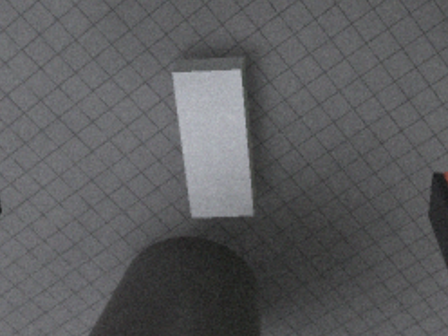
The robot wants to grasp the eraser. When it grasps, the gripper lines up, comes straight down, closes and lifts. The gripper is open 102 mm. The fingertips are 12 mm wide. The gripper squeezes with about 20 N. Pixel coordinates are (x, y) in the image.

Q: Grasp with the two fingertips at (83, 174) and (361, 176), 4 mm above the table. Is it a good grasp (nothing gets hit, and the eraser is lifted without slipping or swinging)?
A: Yes.
